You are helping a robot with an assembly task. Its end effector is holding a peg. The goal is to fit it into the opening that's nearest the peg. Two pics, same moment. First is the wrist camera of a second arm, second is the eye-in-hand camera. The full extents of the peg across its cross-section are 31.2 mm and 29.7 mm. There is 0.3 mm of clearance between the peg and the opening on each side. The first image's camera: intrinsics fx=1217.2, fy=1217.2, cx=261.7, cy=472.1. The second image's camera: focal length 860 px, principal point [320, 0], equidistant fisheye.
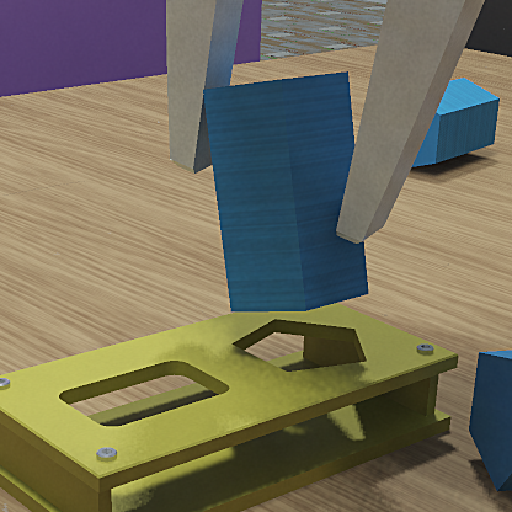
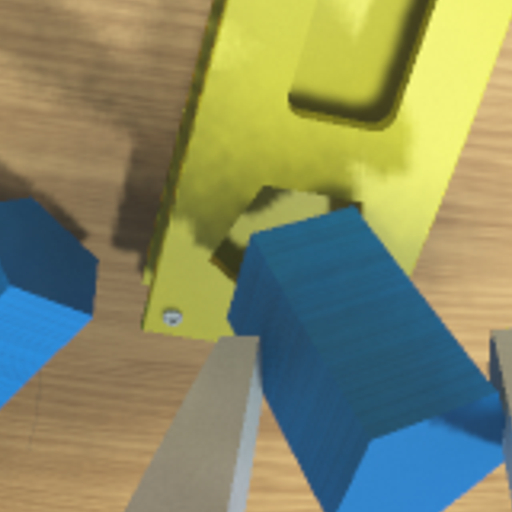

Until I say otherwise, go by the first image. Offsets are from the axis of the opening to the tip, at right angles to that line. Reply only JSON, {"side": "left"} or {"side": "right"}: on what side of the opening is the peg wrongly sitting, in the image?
{"side": "left"}

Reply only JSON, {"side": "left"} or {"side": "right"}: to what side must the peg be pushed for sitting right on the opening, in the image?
{"side": "right"}

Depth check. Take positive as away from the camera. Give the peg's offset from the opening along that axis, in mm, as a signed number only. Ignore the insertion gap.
-2.1

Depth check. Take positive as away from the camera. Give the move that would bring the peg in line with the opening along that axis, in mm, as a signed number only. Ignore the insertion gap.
+2.1

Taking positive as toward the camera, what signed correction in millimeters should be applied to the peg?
-2.1 mm

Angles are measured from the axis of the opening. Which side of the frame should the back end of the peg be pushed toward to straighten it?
Right

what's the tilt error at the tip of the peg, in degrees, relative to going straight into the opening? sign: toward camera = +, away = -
+11°

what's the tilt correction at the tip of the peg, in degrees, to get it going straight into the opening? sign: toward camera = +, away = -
-11°

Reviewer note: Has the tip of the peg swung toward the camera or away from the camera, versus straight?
The tip has swung 11° toward the camera.
